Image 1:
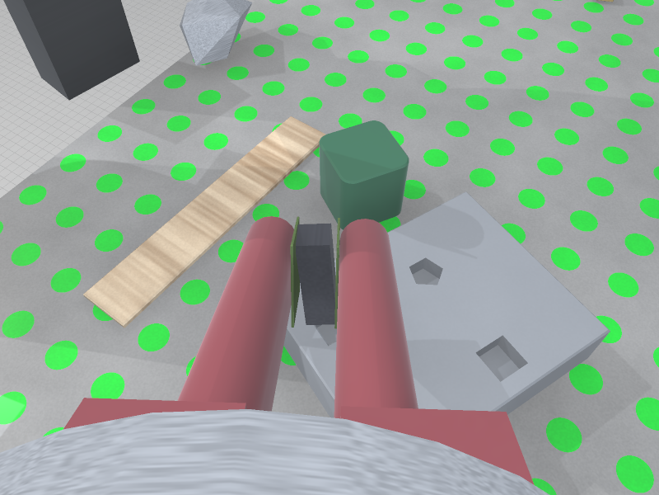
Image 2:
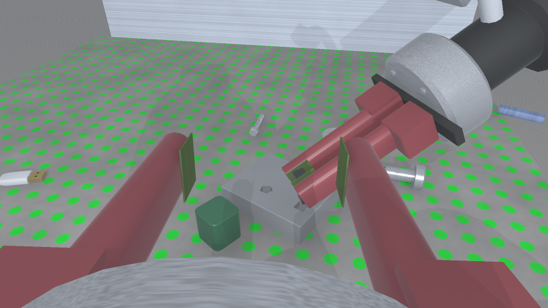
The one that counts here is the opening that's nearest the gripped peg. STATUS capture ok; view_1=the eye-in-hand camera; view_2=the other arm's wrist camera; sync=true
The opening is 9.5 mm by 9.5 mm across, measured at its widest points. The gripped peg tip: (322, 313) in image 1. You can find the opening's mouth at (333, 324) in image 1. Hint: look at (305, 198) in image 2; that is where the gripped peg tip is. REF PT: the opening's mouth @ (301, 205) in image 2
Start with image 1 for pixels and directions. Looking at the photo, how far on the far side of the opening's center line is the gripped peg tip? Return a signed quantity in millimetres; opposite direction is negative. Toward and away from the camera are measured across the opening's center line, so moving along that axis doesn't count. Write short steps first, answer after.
Image 1: lower end at (322, 313), opening at (333, 324)
Image 2: lower end at (305, 198), opening at (301, 205)
Let g be the gap along the axis, d the offset away from image 1's camera, and s the offset to the right in image 1
s ≈ -3.3 mm
In image 1 it looks 3.1 mm out along the axis: 0.48 g + 0.88 d + 0.02 s = 3.1
In image 2 it looks 5.8 mm out along the axis: 0.74 g - 0.3 d + 0.6 s = 5.8
Solving: g = 9.8 mm, d = -1.7 mm
Answer: -1.7

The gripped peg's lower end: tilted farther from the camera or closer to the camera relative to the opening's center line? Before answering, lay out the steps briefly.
If it were straight, the gripped peg would be seen about 30° from end-on
It's seen about 44° from end-on
Its top leans 44 - 30 = 14° farther from the camera, so its lower end points closer to the camera
Answer: Closer

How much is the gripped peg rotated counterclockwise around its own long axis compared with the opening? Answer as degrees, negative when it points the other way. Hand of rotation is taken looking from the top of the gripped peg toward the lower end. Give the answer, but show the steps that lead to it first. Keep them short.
Across its lower end, its midline runs from (307, 313) to (337, 313)
Matched to the opening, that would run from (309, 320) to (335, 306)
So it's rolled about 34° clockwise
Answer: -34

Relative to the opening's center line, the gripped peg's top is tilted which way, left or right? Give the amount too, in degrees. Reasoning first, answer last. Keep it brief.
Lower end at (322, 313)
20 mm back along its center line: (316, 261)
If it were straight, that would be at (321, 274)
The difference has a component of 5.4 px left
At about 3.82 px/mm, that's 5.4 / 3.82 = 1.4 mm
Its top leans asin(1.4 / 20) = 4° that way, so its lower end points right
Answer: Left, 4°

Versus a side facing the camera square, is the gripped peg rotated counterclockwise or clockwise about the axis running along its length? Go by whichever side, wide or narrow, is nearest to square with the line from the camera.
Clockwise

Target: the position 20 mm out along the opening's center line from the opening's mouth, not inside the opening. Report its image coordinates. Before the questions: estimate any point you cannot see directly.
(334, 289)

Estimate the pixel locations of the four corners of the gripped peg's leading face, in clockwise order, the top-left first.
(308, 302), (338, 302), (337, 324), (306, 325)

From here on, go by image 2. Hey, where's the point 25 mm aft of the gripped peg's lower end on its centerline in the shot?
(300, 177)

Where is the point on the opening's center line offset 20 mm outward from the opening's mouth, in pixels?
(302, 186)

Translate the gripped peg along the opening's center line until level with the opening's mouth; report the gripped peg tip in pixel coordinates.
(304, 207)

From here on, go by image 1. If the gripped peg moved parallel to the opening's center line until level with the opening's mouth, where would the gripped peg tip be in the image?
(322, 329)

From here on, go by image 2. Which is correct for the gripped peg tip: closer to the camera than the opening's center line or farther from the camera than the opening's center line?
Closer

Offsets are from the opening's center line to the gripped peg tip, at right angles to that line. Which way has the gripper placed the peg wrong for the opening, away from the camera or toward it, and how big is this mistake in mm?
Toward the camera, 2.2 mm.
